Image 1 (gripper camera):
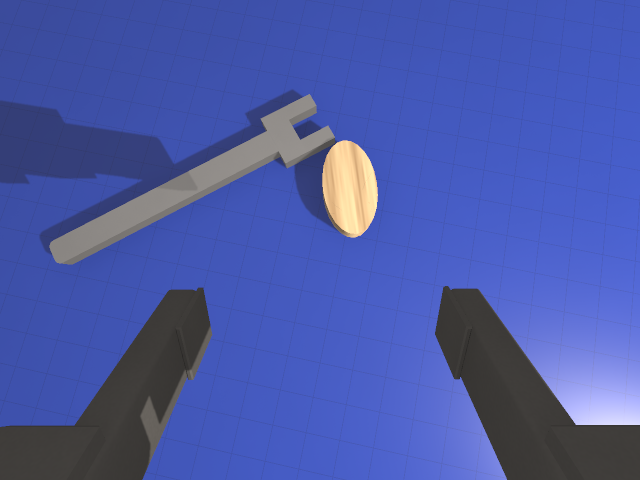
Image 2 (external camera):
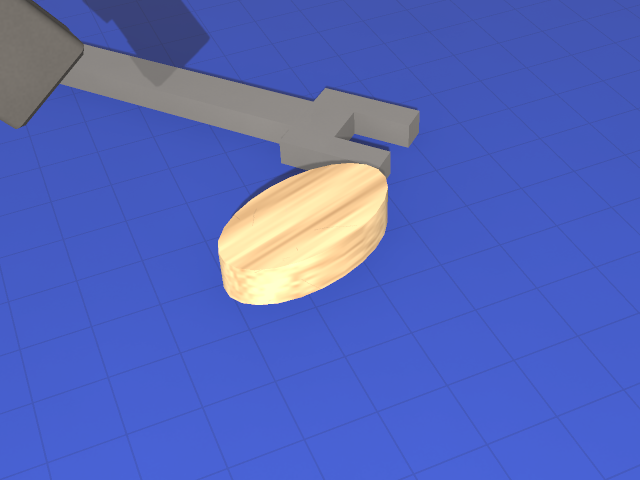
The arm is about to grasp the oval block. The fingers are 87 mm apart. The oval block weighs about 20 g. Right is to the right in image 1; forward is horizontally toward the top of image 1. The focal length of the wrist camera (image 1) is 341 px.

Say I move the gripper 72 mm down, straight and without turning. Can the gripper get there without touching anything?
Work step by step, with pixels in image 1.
Path of the gripper's tip: [323, 310] to [323, 303]
Height above the table: 117 mm to 44 mm
Nothing is in the way.
Answer: Yes
